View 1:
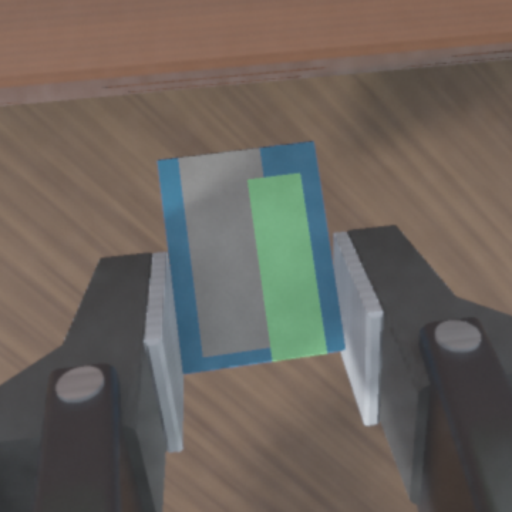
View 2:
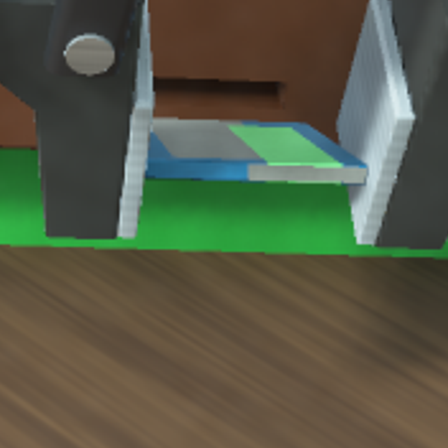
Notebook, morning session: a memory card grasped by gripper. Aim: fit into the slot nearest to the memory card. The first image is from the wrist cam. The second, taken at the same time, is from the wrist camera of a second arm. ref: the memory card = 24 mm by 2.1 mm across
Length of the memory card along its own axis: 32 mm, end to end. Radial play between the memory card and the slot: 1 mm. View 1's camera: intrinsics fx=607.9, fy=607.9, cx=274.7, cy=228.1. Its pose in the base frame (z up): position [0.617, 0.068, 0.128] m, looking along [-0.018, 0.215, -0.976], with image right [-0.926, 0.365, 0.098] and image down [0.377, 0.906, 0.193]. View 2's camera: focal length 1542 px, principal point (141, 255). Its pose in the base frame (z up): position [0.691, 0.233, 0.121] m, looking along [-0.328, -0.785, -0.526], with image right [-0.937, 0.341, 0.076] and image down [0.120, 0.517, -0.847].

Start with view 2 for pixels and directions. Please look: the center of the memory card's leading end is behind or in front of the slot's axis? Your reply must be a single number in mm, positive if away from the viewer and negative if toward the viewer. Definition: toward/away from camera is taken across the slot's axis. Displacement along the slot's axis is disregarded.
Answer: 0.5

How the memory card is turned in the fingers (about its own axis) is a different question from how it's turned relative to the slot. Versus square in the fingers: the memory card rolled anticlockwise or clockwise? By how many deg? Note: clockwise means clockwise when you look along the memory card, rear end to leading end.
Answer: 0°

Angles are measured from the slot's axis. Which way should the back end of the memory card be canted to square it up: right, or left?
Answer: It should be canted left.

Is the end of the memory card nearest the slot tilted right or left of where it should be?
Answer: left

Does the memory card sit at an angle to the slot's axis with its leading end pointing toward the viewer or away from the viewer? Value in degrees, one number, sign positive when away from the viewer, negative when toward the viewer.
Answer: 18

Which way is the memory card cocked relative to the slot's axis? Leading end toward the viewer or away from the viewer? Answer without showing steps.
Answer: away

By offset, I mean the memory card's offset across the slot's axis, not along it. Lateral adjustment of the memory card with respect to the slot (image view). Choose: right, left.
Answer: Left

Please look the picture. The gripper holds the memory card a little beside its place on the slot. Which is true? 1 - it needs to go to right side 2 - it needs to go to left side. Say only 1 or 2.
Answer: 2
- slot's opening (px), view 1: (215, 84)
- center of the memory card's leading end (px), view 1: (236, 151)
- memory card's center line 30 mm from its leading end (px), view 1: (263, 348)
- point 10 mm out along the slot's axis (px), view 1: (223, 150)
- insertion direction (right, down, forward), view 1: [-0.09, -0.98, -0.20]
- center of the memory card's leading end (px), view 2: (211, 128)
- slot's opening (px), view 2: (188, 92)
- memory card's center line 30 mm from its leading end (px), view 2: (254, 169)
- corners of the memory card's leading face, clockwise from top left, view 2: (117, 116), (305, 122), (303, 139), (116, 133)
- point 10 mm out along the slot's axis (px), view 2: (195, 127)
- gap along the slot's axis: 10.3 mm
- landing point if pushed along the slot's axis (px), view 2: (203, 92)
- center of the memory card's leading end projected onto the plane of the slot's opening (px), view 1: (229, 82)
